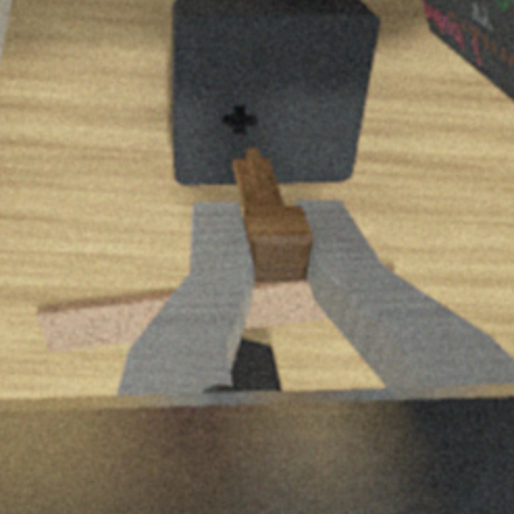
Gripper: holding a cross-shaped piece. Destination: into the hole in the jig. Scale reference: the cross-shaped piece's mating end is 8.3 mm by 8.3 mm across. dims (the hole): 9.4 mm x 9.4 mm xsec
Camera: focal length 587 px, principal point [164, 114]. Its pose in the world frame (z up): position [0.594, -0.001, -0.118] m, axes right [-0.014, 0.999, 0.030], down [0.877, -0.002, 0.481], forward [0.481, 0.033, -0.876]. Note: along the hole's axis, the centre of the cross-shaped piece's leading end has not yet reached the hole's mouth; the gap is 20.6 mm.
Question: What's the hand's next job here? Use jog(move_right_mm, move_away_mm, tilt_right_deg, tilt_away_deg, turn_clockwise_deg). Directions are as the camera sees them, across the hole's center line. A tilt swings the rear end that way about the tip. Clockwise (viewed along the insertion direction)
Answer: jog(0.2, -0.1, 0, 0, 0)

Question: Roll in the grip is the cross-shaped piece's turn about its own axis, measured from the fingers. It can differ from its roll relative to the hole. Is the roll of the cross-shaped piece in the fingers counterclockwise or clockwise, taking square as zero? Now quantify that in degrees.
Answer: 0°

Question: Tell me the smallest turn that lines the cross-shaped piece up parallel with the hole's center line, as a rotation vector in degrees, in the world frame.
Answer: [0, 0, 0]

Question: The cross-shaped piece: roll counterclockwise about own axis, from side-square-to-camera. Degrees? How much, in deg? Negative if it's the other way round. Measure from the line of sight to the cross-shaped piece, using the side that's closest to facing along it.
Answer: -17

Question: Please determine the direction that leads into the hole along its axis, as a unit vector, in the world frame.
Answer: [0.00, 0.00, -1.00]

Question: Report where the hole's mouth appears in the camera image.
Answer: [239, 120]

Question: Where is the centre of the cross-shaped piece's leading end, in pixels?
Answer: [251, 163]

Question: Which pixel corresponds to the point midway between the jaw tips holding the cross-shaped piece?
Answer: [266, 218]

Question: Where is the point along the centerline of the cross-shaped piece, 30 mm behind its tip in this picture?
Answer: [276, 248]

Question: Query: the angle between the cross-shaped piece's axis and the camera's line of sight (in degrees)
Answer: 35°

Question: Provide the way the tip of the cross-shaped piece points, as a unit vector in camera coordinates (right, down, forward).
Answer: [-0.03, -0.48, 0.88]

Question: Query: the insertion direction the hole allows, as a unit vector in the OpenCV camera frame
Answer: [-0.03, -0.48, 0.88]

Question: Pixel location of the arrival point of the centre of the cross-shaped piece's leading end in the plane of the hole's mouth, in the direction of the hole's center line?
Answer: [239, 120]
